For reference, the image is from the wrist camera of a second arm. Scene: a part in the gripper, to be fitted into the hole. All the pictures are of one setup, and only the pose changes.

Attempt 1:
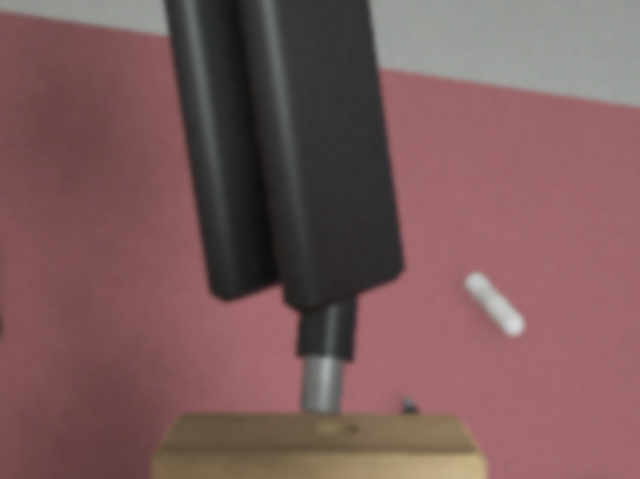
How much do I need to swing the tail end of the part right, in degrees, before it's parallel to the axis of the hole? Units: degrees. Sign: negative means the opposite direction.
-5
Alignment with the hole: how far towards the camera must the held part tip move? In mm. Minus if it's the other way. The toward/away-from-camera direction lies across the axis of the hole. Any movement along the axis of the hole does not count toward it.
1.7
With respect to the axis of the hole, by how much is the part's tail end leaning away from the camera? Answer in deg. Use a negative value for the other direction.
16
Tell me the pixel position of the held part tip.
[319, 412]
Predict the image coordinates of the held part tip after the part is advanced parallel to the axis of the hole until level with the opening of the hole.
[319, 424]

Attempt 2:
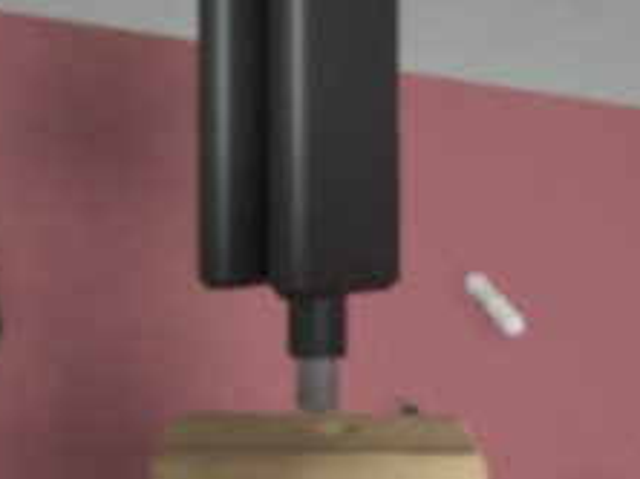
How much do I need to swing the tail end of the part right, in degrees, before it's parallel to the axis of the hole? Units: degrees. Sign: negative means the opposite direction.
0
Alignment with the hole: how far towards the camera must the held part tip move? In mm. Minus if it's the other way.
0.8
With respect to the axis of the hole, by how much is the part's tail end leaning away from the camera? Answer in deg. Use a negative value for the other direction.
0
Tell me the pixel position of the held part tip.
[317, 407]
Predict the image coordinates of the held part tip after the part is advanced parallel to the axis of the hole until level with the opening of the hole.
[317, 426]

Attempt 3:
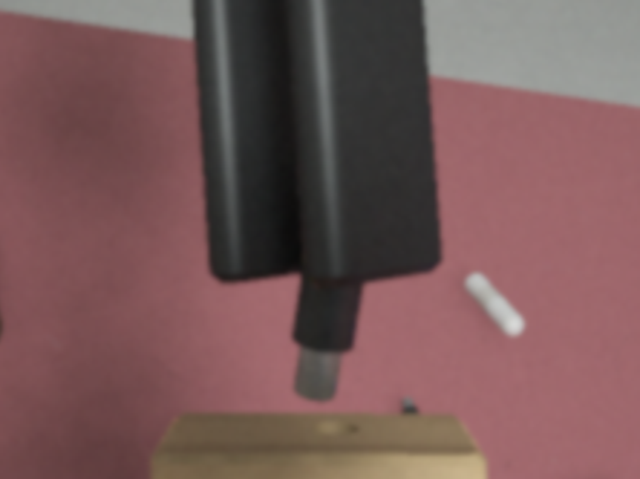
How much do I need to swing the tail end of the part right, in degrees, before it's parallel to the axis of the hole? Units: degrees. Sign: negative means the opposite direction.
-9
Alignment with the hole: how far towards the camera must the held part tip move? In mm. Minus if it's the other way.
-1.8
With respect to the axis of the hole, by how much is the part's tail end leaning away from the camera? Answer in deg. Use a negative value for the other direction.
-10
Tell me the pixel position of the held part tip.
[314, 392]
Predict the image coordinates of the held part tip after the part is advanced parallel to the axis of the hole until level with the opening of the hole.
[314, 432]

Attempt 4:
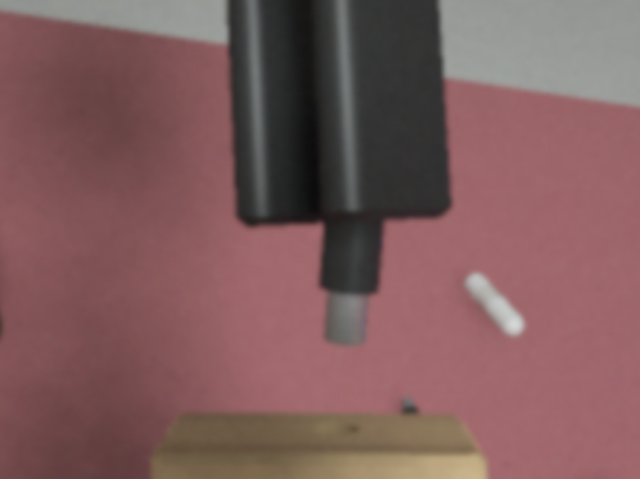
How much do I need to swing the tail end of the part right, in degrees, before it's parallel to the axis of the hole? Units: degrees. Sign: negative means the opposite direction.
-5
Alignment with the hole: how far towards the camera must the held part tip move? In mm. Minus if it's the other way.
1.3
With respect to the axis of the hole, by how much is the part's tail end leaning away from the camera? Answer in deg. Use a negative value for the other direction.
-5
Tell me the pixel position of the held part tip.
[344, 340]
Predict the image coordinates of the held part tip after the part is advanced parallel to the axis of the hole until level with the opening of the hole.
[344, 425]

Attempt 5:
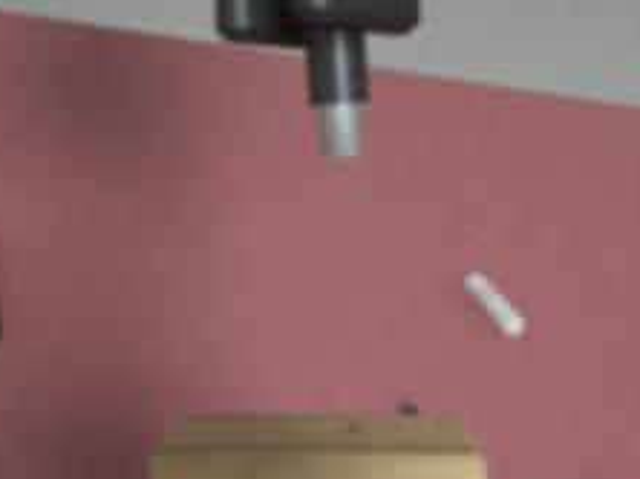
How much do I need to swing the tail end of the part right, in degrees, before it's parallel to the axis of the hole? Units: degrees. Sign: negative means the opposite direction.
4
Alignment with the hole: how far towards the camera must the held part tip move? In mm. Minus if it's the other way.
1.0
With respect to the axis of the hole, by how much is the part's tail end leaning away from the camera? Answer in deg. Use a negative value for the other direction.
-4
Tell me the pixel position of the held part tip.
[343, 156]
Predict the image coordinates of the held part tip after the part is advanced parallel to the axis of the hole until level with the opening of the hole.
[345, 426]

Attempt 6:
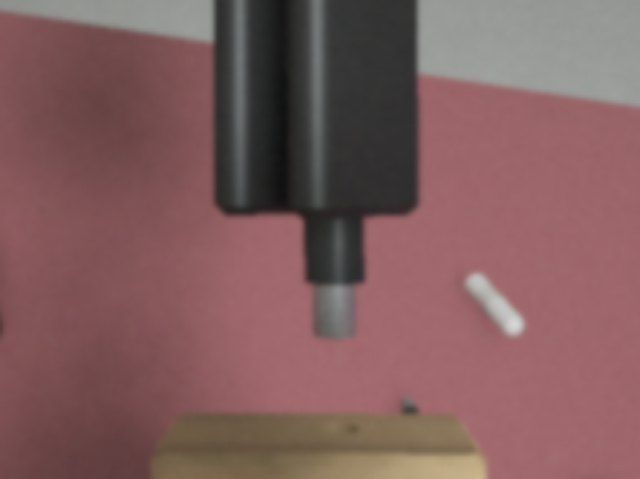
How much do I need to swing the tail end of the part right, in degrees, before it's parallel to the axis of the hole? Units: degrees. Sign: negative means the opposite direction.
0
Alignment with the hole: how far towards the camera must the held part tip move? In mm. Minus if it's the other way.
0.0
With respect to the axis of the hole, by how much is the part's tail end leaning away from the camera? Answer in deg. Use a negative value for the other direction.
0
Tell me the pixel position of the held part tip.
[334, 335]
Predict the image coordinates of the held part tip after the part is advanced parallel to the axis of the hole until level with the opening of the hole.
[335, 428]

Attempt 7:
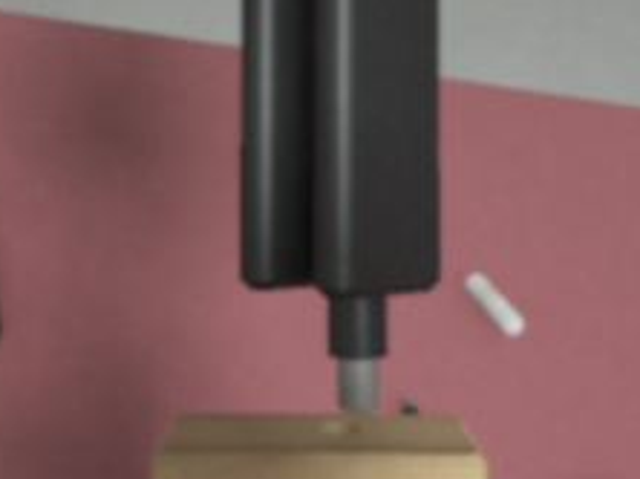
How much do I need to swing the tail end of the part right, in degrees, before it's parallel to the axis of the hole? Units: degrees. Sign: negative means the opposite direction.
1
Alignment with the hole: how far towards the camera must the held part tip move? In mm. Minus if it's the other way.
2.3
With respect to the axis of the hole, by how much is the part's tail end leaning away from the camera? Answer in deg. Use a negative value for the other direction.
1
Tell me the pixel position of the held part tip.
[359, 407]
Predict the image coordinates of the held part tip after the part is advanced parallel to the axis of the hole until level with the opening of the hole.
[359, 423]

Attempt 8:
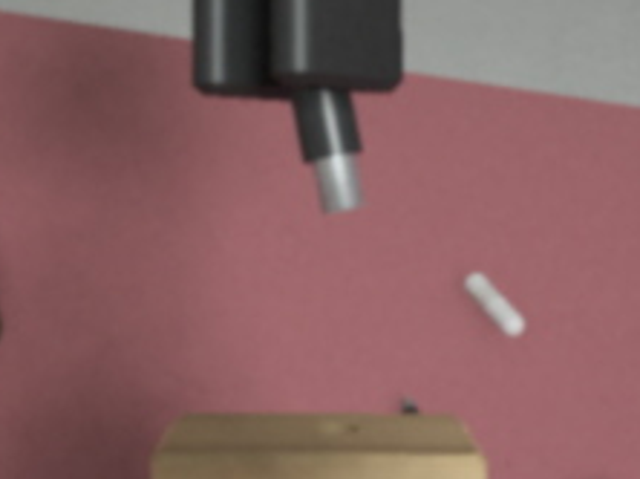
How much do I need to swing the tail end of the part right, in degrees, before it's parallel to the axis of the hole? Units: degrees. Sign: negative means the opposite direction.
11
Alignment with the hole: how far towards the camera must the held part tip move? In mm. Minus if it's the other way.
-1.0
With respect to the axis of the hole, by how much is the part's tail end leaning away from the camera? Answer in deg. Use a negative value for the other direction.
2
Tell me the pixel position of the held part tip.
[343, 210]
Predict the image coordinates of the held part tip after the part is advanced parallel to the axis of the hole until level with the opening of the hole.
[345, 431]
